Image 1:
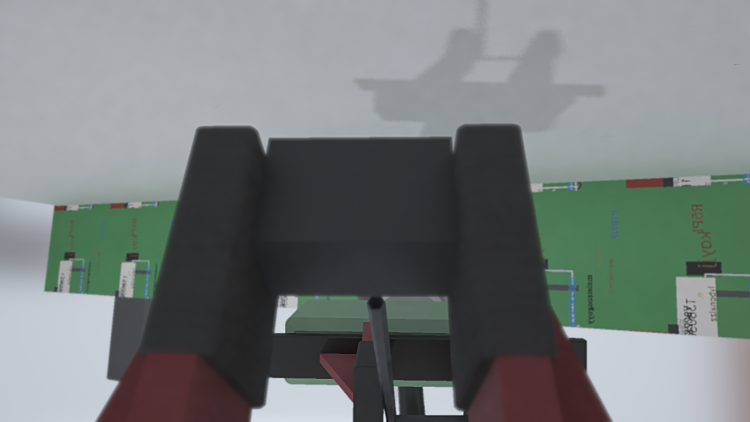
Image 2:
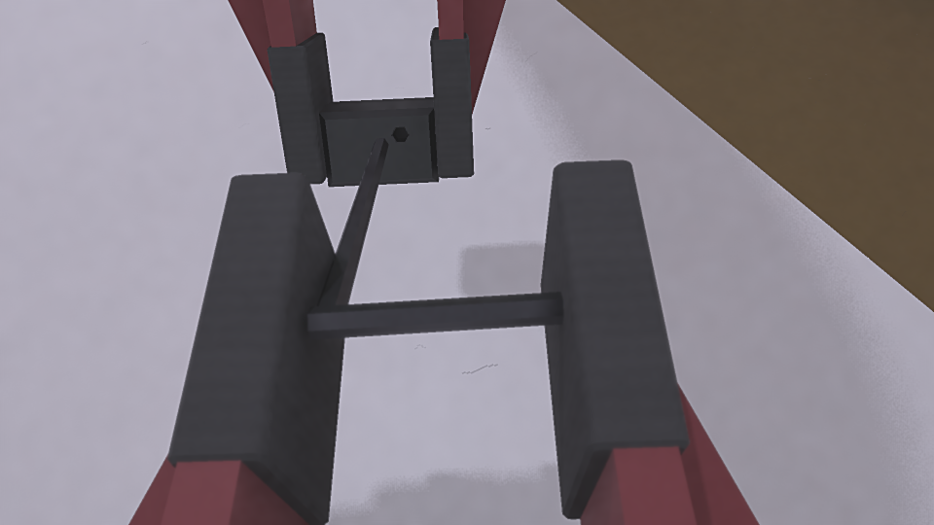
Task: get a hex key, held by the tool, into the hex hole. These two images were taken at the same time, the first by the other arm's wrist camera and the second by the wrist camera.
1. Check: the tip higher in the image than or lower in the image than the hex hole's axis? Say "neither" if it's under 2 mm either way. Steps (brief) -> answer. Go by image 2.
Tip at (381, 144), hex hole at (400, 135)
Gap along the axis ≈ 12.0 mm
Pushed straight in, it lands at (385, 133)
Its miss has a component of 1.5 px up in the image
Scale that way ≈ 4.18 px/mm
Offset = 1.5 / 4.18 = 0.4 mm
So: neither

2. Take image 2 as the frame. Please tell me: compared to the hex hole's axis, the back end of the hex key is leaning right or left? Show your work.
Tip at (381, 144)
50 mm back along its center line: (359, 216)
If it were straight, that would be at (349, 216)
The difference has a component of 9.7 px right
At about 6.59 px/mm, that's 9.7 / 6.59 = 1.5 mm
Its back end leans asin(1.5 / 50) = 2° that way, so its tip points left
So: Right
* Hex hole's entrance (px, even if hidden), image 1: (394, 267)
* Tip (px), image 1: (376, 302)
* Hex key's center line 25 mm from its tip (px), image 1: (382, 351)
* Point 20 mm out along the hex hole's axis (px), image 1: (394, 318)
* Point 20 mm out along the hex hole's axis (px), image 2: (393, 154)
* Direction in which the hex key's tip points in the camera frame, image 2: [-0.05, -0.38, 0.92]
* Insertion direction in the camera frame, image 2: [-0.02, -0.38, 0.92]
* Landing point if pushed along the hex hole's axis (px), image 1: (373, 270)

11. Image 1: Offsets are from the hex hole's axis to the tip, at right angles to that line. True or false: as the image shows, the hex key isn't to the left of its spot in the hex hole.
False

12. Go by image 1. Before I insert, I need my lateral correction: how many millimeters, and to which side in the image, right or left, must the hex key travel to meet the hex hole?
3.4 mm, right
